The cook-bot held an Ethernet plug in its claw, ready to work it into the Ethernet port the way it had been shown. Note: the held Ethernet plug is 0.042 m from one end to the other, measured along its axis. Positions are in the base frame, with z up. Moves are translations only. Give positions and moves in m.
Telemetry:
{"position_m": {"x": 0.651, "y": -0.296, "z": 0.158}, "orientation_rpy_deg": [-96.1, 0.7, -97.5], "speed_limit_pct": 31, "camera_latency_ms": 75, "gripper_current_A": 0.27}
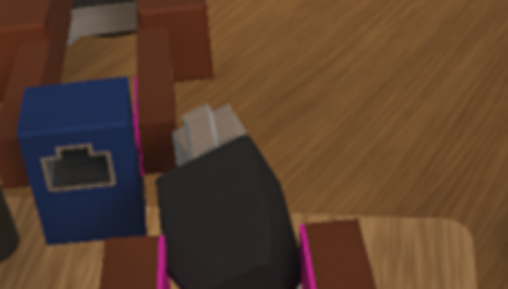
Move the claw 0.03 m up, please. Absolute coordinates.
{"x": 0.651, "y": -0.296, "z": 0.188}
